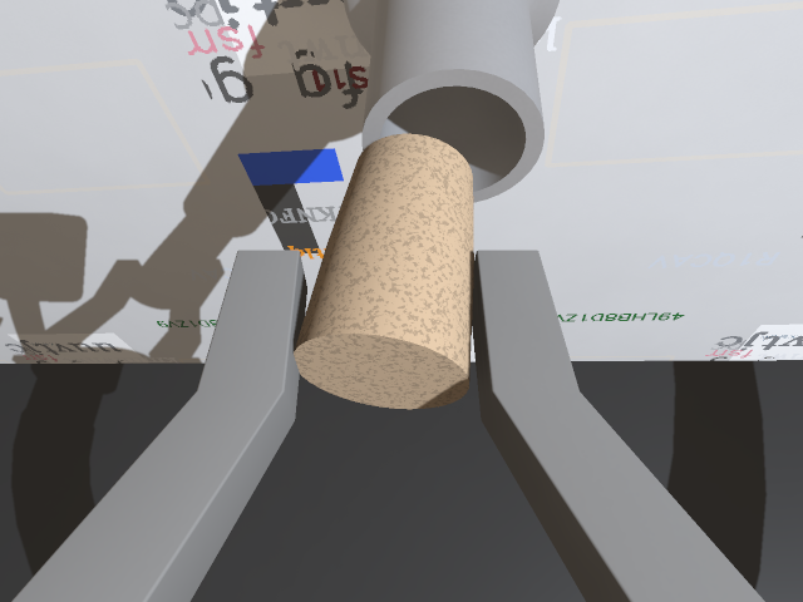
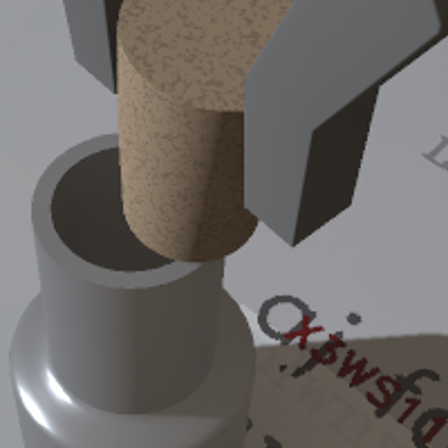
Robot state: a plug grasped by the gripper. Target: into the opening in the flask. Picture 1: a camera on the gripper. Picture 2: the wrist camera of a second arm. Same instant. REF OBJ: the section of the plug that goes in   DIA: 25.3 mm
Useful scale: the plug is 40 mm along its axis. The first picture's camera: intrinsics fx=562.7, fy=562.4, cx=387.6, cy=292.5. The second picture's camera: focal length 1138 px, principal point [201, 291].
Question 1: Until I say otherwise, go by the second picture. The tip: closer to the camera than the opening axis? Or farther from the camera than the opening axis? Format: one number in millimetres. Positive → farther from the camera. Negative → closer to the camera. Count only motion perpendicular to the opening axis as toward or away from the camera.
-0.1
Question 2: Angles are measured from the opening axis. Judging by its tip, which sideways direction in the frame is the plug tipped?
Left
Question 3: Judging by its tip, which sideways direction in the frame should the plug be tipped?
Right
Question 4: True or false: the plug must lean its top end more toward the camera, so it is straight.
False
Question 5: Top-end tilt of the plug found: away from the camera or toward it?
The top end is tilted 4° toward the camera.
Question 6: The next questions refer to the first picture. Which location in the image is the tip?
[413, 178]
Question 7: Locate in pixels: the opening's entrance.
[451, 146]
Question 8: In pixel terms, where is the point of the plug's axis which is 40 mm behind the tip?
[380, 374]
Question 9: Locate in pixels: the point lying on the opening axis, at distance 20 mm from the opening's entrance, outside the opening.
[452, 236]
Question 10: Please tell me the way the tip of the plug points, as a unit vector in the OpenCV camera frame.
[0.15, -0.84, 0.51]
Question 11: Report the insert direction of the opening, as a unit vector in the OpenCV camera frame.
[0.05, -0.85, 0.52]
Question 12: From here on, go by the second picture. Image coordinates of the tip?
[191, 203]
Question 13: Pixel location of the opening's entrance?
[130, 206]
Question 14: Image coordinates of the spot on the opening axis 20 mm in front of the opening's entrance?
[129, 121]
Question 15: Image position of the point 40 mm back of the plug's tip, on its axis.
[221, 30]
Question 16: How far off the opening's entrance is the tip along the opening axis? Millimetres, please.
1.2 mm
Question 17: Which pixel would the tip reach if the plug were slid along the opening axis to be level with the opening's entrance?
[191, 208]
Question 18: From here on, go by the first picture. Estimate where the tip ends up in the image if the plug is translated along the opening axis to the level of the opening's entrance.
[413, 174]
